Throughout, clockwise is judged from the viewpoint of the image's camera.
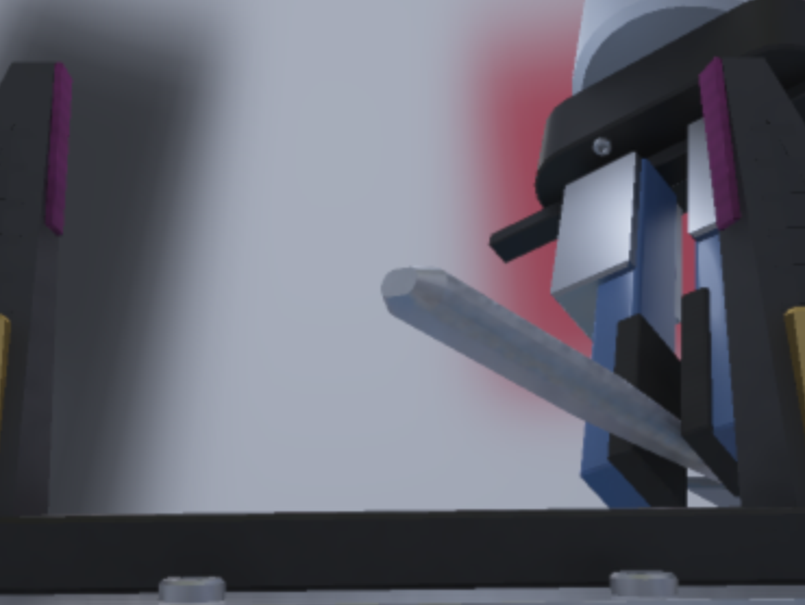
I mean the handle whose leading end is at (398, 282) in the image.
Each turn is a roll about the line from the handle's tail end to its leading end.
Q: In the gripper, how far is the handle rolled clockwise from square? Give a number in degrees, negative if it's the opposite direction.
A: 18
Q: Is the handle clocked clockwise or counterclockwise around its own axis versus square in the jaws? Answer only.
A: clockwise
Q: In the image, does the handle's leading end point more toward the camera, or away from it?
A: toward
